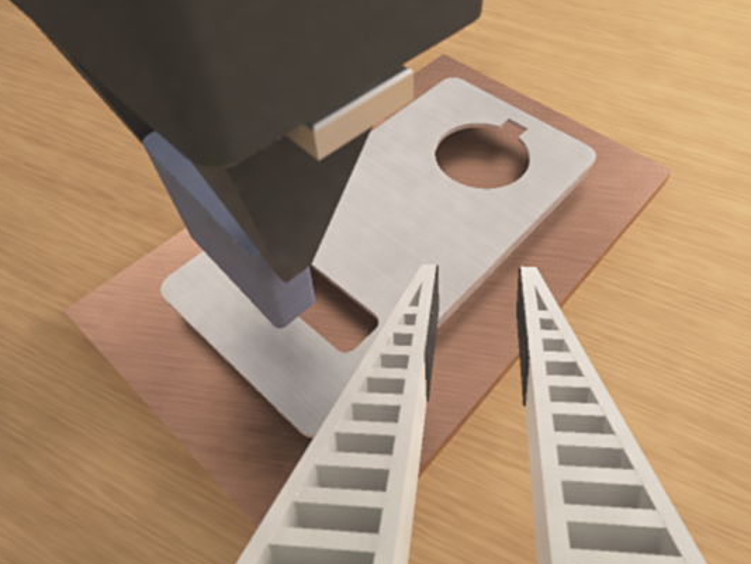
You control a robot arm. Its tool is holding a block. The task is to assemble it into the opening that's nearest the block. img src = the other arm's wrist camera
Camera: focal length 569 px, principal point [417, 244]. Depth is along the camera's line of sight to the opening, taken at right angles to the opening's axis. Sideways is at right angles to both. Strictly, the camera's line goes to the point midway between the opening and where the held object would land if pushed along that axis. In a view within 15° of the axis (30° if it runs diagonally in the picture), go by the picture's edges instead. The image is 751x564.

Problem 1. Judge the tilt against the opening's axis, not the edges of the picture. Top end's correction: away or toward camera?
away

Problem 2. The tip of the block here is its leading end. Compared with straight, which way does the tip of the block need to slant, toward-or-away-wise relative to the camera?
Toward the camera

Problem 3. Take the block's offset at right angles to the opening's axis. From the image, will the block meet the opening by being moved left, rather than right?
No

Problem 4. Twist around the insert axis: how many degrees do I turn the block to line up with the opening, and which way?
3°, counterclockwise
